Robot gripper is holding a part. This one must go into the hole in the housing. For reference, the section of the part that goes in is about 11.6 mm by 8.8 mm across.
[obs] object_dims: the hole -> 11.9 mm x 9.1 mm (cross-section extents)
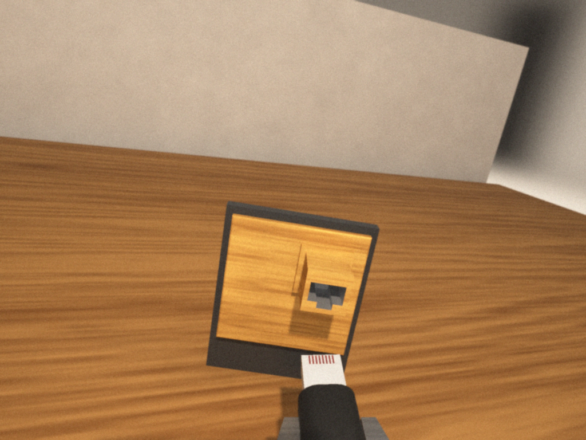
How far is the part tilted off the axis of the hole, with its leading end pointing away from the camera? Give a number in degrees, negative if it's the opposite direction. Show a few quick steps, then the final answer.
Leading end at (320, 362)
20 mm back along its center line: (328, 417)
If it were straight, that would be at (325, 410)
The difference has a component of 8.0 px away from the camera
At about 3.11 px/mm, that's 8.0 / 3.11 = 2.6 mm
Its tail end leans asin(2.6 / 20) = 7° that way, so its leading end points toward the camera
So: -7
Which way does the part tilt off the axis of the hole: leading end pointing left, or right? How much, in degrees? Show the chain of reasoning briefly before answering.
Leading end at (320, 362)
20 mm back along its center line: (328, 417)
If it were straight, that would be at (325, 410)
The difference has a component of 1.6 px right
At about 3.82 px/mm, that's 1.6 / 3.82 = 0.4 mm
Its tail end leans asin(0.4 / 20) = 1° that way, so its leading end points left
So: Left, 1°
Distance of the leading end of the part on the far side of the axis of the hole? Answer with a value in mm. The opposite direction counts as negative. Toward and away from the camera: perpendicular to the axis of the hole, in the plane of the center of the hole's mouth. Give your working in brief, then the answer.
Leading end at (320, 362), hole at (326, 294)
Gap along the axis ≈ 16.2 mm
Pushed straight in, it lands at (316, 333)
Its miss has a component of 37.4 px away from the camera
Scale that way ≈ 2.64 px/mm
Offset = 37.4 / 2.64 = 14.2 mm
So: 14.2
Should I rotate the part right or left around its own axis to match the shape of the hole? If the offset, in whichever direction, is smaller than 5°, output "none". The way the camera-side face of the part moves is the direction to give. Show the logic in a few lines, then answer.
Across its leading end, its midline runs from (301, 363) to (339, 362)
Matched to the hole, that would run from (301, 360) to (338, 364)
So it's rolled about 10° left
So: Right
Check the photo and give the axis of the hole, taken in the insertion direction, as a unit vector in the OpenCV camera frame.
[0.00, -0.31, 0.95]
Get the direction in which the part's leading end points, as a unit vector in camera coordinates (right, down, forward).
[-0.04, -0.42, 0.91]
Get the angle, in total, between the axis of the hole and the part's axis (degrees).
7°
